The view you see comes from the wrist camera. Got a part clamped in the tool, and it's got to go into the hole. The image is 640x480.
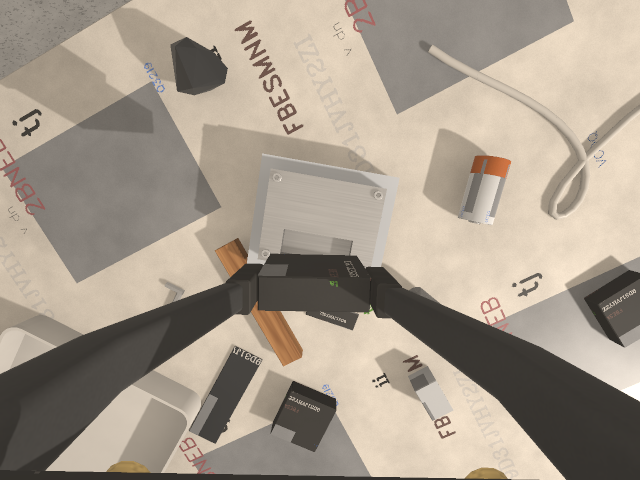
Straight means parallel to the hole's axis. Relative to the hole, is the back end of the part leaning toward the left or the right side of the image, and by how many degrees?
Toward the right side, 3 degrees
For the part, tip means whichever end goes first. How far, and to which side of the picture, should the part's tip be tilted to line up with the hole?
3° to the right
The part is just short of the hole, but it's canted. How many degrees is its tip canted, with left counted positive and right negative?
+3°
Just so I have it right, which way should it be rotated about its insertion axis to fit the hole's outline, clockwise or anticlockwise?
Clockwise
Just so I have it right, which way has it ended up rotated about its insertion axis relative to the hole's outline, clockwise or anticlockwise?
Anticlockwise
